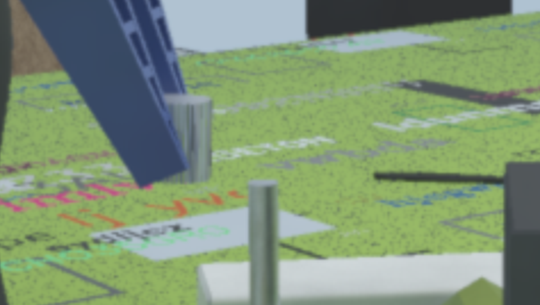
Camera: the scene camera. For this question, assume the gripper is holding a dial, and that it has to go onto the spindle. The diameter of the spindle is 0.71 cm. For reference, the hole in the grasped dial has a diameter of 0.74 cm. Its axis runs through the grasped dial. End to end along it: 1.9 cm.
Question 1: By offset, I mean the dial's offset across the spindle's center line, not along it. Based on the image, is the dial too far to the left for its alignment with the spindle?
Yes
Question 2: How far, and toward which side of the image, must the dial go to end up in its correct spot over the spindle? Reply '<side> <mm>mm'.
right 20mm
